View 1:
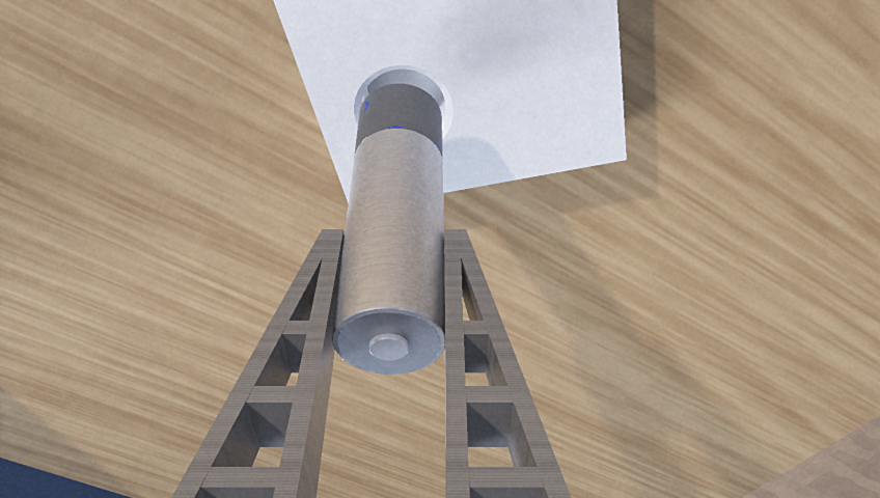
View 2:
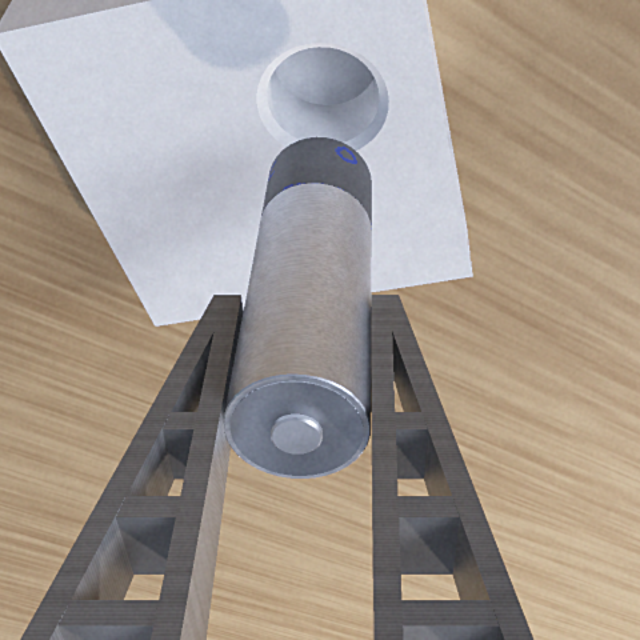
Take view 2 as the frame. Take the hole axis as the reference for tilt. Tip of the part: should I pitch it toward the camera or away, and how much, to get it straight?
Toward, 7°
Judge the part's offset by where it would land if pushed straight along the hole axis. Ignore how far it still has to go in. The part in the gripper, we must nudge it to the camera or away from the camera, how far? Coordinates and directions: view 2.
To the camera, 7.5 mm.
